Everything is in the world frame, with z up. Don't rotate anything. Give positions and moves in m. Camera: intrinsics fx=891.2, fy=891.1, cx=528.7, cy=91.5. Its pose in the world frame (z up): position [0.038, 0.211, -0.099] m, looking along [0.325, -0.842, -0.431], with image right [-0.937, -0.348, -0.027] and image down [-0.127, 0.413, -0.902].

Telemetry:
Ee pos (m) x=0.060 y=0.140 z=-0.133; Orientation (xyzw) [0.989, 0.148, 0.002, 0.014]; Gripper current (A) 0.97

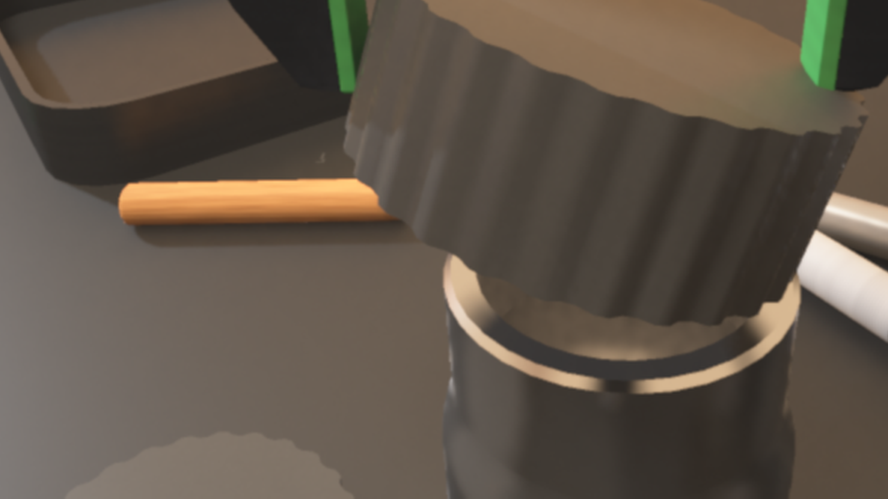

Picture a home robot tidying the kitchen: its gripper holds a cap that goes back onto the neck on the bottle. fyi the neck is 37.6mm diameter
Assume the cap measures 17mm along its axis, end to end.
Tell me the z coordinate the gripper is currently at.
-0.133 m
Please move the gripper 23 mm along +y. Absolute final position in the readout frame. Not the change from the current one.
x=0.060 y=0.163 z=-0.133
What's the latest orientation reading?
[0.989, 0.148, 0.002, 0.014]
